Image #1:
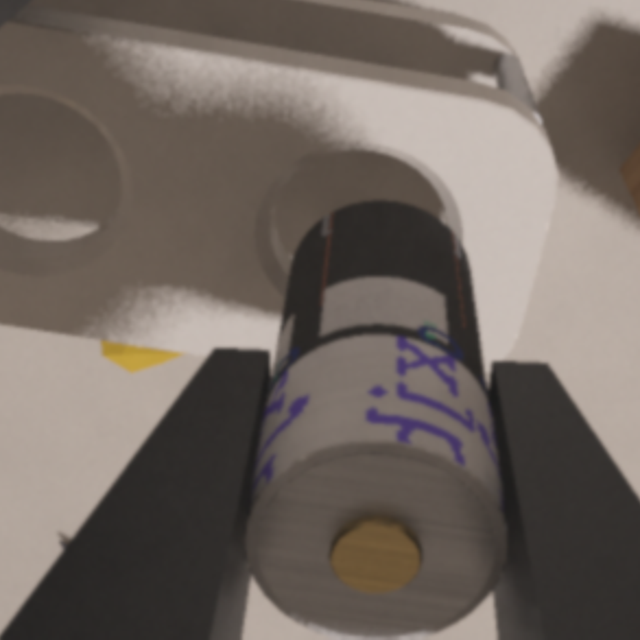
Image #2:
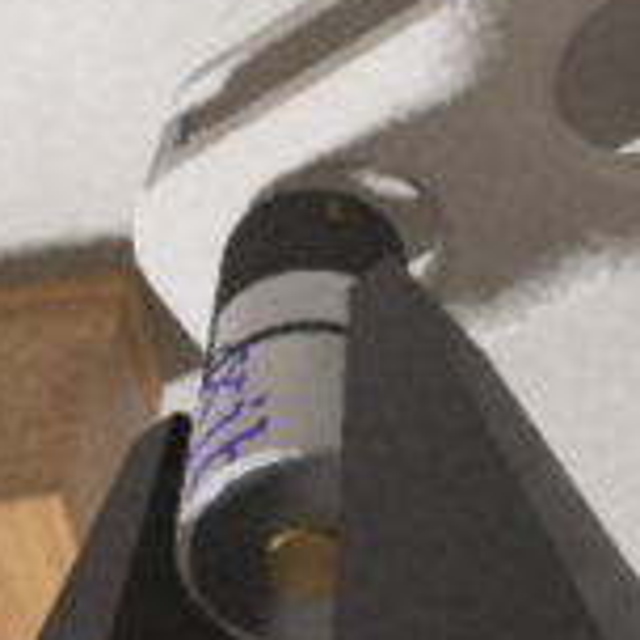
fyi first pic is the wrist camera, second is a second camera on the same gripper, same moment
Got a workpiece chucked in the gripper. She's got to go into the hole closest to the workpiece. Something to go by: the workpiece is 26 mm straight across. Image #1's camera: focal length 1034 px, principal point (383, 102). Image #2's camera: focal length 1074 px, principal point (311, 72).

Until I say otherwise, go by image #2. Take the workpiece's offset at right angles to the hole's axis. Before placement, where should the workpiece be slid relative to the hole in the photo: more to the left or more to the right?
It should be slid more to the right.

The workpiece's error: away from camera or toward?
Toward the camera.
